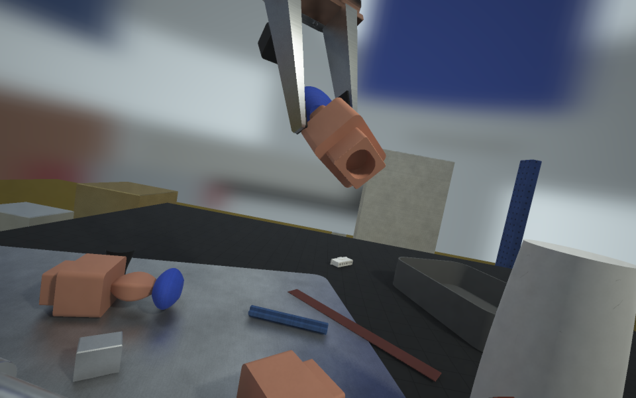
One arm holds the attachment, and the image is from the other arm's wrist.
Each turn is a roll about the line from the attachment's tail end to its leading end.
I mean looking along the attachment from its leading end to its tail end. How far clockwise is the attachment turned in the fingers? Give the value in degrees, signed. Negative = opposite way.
29
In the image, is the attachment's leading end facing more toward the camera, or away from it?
Toward
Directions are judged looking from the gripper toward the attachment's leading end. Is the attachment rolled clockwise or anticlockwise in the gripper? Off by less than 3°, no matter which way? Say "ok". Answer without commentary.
Anticlockwise
